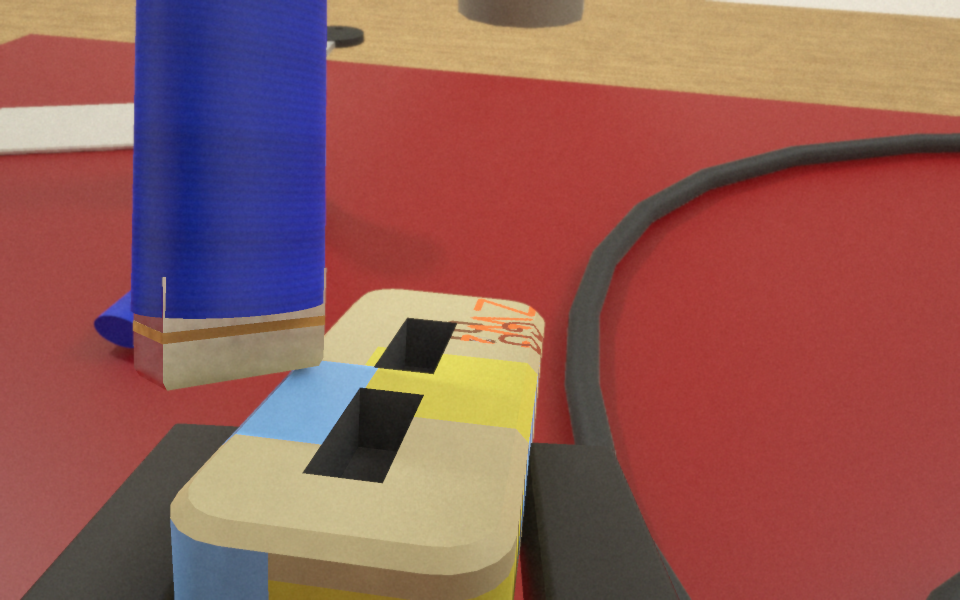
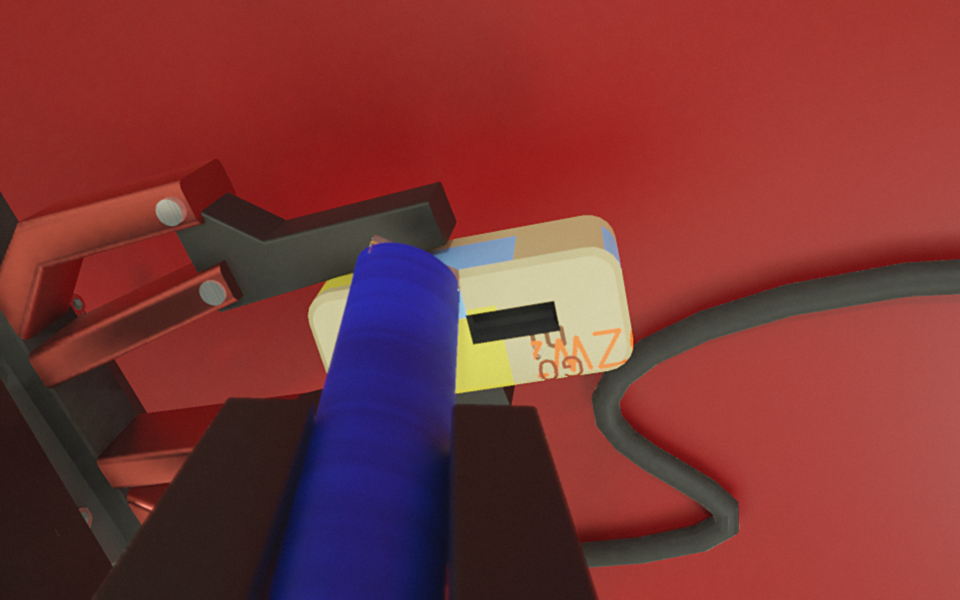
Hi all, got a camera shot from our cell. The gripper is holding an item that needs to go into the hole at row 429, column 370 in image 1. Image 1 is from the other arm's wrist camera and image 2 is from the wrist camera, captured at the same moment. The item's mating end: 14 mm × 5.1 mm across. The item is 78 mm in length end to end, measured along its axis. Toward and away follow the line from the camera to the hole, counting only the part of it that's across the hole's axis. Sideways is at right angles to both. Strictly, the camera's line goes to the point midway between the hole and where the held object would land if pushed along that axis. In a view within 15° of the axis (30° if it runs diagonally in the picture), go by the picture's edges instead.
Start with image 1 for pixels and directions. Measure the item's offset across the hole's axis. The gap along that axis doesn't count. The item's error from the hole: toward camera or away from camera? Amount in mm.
Away from camera, 9 mm.

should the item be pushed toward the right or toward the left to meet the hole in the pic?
toward the right

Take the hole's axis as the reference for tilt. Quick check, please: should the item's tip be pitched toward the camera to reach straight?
No

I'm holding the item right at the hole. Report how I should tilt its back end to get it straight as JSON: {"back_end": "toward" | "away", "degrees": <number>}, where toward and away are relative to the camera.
{"back_end": "toward", "degrees": 7}

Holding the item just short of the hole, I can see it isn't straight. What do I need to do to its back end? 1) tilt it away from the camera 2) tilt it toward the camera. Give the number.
2
